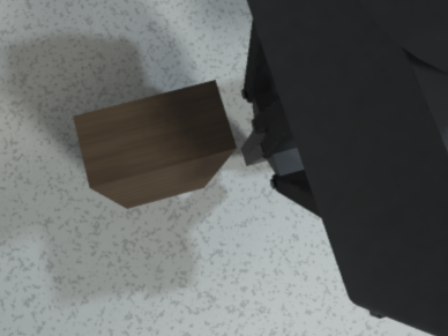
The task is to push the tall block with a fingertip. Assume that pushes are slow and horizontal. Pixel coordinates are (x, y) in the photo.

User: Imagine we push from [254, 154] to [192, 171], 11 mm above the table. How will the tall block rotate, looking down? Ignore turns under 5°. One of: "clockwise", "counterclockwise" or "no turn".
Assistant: no turn

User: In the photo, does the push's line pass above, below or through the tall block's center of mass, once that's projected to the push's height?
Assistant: Through it

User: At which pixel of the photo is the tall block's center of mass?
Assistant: [158, 162]
